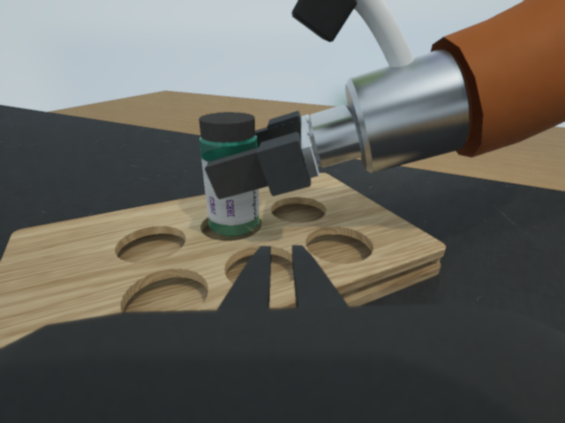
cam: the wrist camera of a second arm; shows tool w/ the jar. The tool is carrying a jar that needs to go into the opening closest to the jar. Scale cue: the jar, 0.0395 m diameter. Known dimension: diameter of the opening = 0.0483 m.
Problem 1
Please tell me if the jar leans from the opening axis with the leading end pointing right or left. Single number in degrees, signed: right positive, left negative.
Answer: 0
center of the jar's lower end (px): [234, 224]
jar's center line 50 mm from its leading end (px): [230, 164]
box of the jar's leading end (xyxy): [212, 213, 257, 236]
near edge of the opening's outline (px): [232, 240]
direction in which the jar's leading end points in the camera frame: [0.00, 0.89, 0.46]
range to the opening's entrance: 26.9 cm
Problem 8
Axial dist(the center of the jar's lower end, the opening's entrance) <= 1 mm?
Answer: yes
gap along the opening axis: 0 mm
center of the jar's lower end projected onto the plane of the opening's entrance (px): [234, 224]
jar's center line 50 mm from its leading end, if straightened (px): [230, 164]
